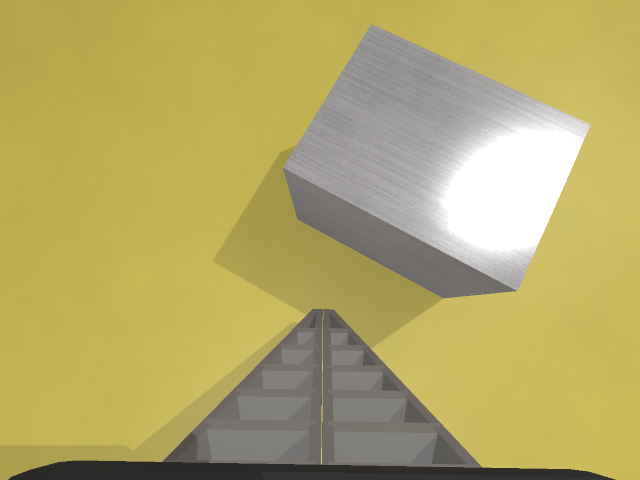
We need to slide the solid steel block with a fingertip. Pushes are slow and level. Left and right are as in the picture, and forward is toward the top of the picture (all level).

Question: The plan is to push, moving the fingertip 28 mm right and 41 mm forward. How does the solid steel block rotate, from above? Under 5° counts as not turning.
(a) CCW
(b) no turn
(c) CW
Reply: b

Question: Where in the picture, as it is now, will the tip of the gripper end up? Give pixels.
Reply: [393, 211]

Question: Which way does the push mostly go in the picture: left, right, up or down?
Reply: up

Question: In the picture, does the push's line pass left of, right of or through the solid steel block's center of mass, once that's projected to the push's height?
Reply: Through it

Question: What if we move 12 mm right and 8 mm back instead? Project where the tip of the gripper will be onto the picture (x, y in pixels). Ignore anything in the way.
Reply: [356, 336]
